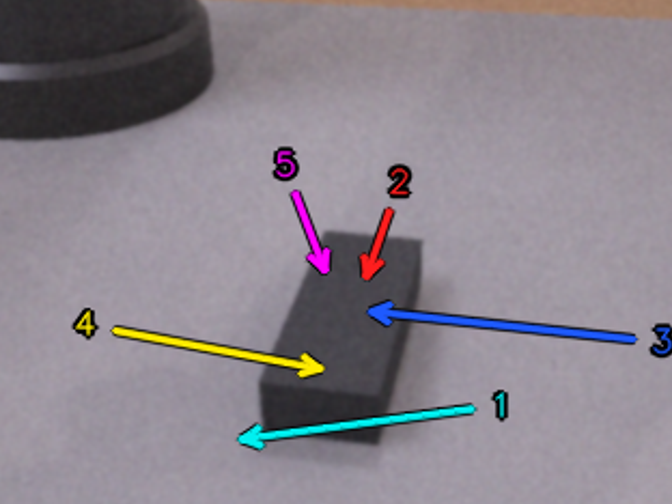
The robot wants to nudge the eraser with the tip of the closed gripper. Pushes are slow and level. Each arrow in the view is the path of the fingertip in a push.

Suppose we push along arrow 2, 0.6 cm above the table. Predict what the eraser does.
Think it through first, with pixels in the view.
The push goes from (389, 211) to (366, 276).
In the view, it goes mostly down.
The center of mass is at (349, 328).
The push's line passes through the center of mass.
Pushing down, through the center of mass, slides it with almost no turn.
Answer: It slides along with almost no turn.
